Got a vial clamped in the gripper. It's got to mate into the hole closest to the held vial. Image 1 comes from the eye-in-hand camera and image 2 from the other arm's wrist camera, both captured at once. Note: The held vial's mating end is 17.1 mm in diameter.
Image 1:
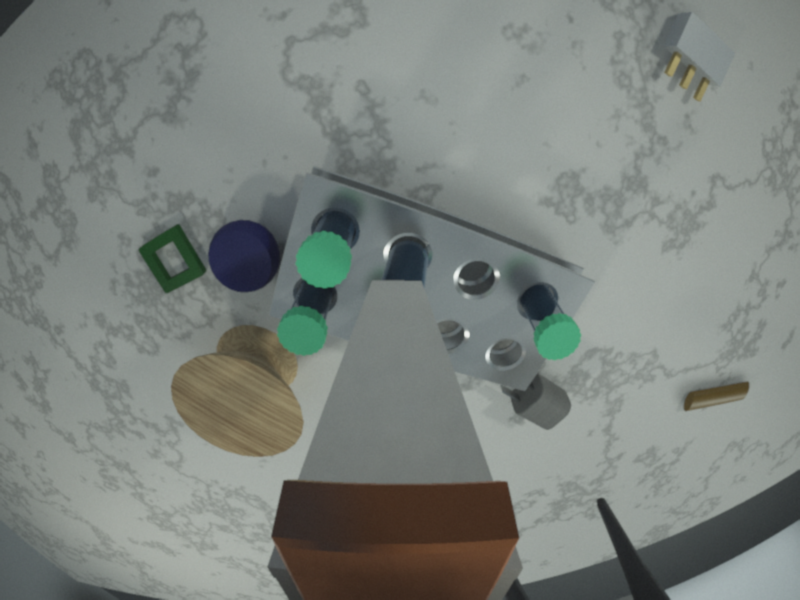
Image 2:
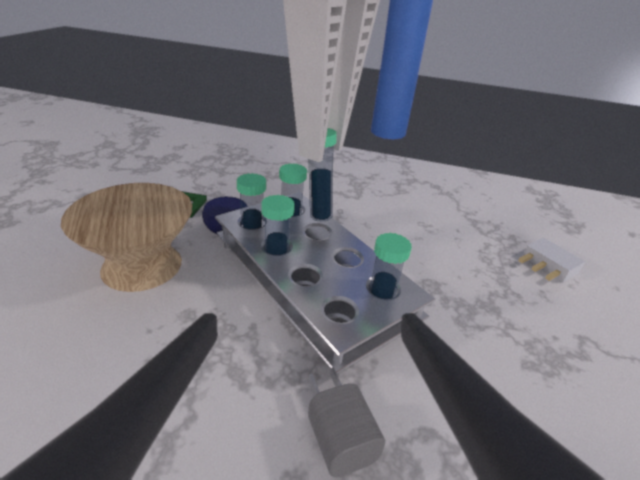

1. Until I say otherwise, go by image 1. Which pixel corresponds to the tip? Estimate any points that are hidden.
(408, 257)
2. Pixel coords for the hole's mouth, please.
(408, 255)
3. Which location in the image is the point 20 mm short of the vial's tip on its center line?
(404, 278)
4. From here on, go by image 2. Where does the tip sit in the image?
(321, 216)
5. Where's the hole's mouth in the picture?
(317, 231)
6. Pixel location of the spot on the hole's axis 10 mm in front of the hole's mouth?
(318, 220)
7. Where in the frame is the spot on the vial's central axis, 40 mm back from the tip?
(320, 166)
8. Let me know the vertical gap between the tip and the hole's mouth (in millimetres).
11 mm
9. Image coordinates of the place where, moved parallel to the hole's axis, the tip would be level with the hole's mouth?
(320, 229)
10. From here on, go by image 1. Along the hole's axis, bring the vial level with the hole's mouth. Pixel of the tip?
(408, 247)
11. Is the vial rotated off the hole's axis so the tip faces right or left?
Right
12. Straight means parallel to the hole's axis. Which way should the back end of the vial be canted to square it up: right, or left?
It should be canted right.
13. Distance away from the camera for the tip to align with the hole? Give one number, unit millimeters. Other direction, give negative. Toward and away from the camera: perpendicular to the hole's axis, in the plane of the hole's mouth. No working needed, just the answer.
4
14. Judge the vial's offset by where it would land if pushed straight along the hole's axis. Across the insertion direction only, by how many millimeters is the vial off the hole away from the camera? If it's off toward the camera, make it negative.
-4 mm
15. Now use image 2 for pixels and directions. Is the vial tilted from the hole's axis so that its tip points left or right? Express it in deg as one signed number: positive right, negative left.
5.5
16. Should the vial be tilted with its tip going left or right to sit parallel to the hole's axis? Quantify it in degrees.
Left, 5.5°
